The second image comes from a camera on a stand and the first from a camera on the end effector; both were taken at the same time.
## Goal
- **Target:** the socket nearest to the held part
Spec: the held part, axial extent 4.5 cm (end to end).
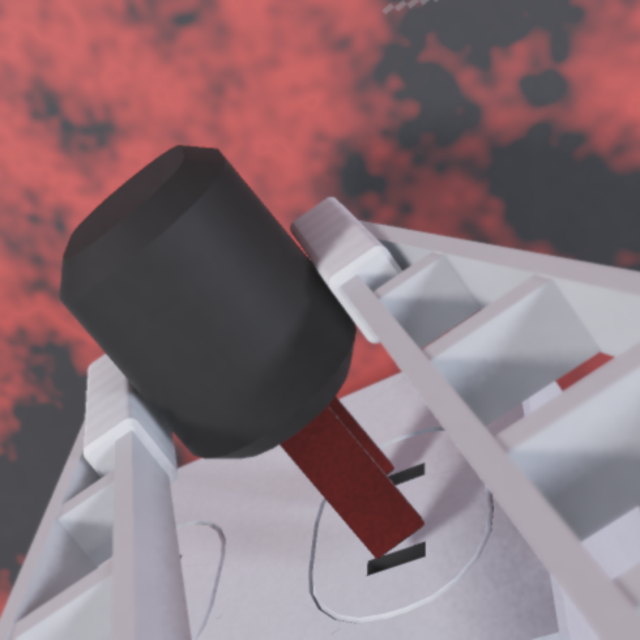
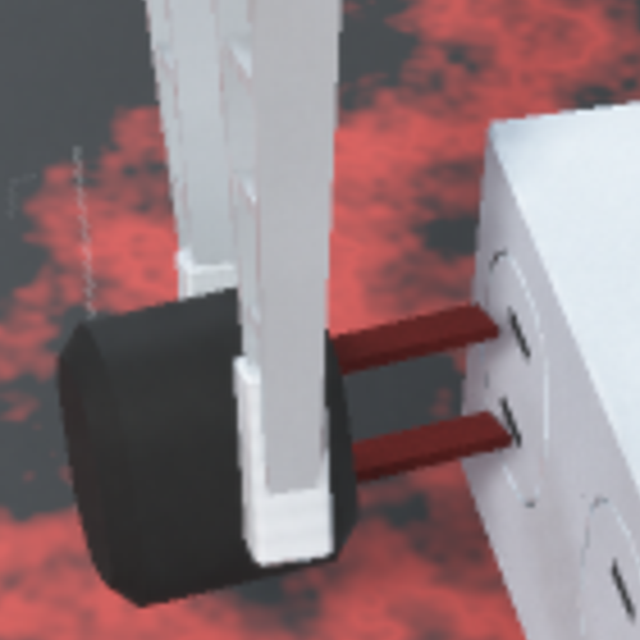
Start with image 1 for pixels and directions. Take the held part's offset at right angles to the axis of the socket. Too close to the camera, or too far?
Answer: Too close.
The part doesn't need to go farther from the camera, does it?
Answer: Yes, it does.
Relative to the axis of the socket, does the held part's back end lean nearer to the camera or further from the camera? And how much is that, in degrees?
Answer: Further, 4°
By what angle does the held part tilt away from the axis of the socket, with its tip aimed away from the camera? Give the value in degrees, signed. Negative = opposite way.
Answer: -4
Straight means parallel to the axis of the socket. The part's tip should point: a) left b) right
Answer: a
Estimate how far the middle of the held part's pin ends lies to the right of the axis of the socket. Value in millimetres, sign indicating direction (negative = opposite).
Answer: -1
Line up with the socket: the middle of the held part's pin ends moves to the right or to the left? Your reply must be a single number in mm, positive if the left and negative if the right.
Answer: -1
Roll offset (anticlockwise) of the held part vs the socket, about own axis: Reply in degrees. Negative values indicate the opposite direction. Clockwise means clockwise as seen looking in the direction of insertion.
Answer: +20
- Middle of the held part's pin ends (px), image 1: [386, 510]
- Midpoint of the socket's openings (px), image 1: [397, 516]
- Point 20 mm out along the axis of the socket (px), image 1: [296, 381]
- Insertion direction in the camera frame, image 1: [0.59, 0.79, 0.16]
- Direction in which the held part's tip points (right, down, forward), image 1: [0.64, 0.76, 0.08]
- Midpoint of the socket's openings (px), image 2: [515, 379]
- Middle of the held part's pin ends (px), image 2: [496, 374]
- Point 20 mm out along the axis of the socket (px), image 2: [330, 405]
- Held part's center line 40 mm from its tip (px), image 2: [131, 460]
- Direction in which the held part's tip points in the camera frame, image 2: [0.96, -0.21, 0.16]
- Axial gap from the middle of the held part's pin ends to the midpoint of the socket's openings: 2 mm
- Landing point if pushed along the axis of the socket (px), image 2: [515, 371]
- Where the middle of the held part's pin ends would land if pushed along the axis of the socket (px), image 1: [396, 524]
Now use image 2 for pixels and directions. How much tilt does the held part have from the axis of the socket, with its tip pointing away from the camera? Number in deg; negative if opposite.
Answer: +1
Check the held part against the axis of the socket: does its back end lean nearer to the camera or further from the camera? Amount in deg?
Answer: Nearer, 1°
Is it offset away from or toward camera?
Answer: Toward
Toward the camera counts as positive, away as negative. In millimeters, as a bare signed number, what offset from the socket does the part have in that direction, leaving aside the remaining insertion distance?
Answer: 1
